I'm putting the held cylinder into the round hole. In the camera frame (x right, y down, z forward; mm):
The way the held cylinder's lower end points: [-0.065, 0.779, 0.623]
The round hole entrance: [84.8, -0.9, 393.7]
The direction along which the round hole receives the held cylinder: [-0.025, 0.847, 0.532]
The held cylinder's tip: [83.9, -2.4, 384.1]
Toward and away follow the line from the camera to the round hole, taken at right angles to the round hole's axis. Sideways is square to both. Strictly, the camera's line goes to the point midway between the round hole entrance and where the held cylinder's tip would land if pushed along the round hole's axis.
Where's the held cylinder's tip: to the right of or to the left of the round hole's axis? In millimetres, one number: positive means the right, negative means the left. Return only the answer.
+1
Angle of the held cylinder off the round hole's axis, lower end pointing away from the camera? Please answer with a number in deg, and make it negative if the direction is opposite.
+5.7
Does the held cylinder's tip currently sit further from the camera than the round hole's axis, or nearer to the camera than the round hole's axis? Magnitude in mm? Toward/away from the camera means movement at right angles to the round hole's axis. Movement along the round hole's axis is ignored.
7 mm nearer
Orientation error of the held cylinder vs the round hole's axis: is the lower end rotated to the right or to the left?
left
